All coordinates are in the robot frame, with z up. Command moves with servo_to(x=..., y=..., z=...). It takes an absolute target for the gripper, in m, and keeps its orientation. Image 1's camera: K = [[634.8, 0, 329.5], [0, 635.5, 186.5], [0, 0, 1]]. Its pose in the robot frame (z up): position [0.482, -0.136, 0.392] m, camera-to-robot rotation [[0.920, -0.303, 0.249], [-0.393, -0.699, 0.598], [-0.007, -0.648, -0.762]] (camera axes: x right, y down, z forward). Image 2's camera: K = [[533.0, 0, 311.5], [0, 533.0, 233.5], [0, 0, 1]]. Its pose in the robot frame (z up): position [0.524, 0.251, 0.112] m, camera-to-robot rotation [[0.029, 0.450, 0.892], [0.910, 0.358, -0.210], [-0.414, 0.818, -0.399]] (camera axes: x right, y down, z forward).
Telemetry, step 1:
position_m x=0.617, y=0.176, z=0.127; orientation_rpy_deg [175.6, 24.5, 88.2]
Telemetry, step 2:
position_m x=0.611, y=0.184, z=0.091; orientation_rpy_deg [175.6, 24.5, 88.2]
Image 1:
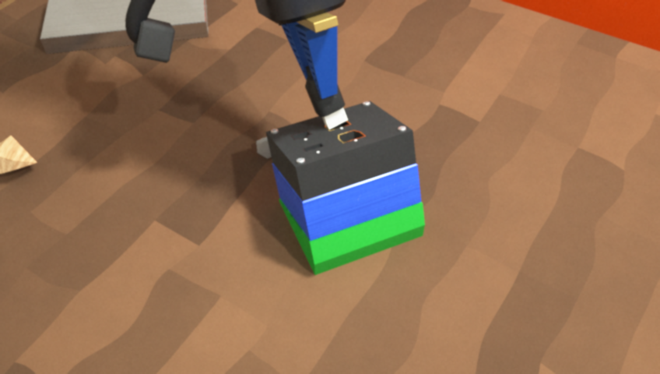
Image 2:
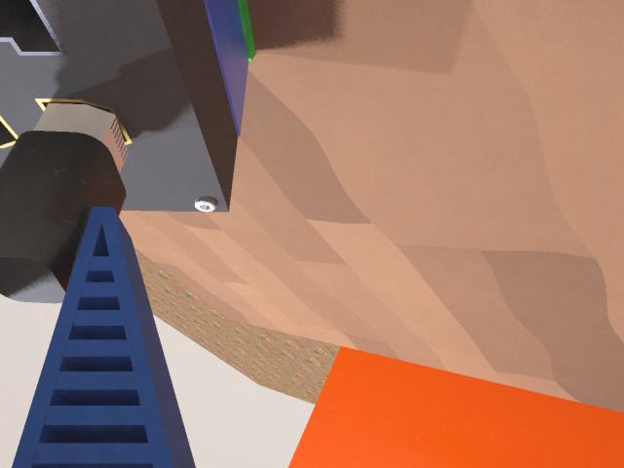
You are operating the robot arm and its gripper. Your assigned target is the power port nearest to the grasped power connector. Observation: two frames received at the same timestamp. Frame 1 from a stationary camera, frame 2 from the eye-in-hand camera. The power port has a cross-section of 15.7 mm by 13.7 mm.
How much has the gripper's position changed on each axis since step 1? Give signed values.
x=-0.006, y=0.008, z=-0.036
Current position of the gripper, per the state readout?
x=0.611, y=0.184, z=0.091
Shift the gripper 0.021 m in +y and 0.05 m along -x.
servo_to(x=0.561, y=0.205, z=0.091)
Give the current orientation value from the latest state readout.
[175.6, 24.5, 88.2]
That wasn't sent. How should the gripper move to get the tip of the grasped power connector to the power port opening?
servo_to(x=0.611, y=0.182, z=0.090)
